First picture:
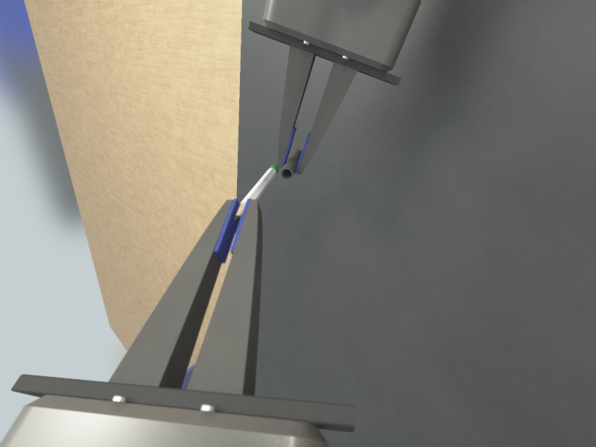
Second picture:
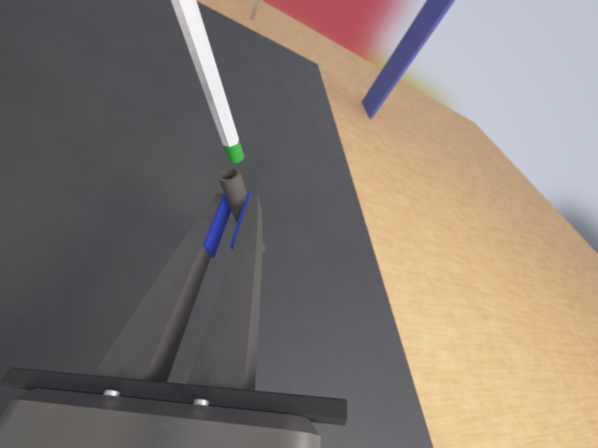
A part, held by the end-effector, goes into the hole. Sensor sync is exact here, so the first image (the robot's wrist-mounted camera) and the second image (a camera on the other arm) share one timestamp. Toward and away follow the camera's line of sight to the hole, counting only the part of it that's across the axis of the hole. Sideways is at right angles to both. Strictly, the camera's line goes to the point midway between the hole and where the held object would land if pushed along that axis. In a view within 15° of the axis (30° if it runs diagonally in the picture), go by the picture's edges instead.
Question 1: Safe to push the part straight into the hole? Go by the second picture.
Not yet. Move the part 6.6 mm to the left and 10.5 mm away from the viewer. Then push it straight in.
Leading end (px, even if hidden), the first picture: (274, 168)
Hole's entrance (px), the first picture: (286, 174)
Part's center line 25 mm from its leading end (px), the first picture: (267, 177)
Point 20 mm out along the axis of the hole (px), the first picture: (282, 181)
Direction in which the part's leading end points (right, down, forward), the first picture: [0.13, -0.47, 0.88]
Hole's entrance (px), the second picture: (228, 174)
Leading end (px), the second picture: (236, 159)
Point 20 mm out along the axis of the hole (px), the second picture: (216, 143)
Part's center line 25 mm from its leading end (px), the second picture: (221, 112)
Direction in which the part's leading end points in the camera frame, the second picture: [0.09, 0.66, 0.74]
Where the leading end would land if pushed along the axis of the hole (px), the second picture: (243, 181)
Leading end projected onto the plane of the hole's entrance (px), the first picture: (278, 164)
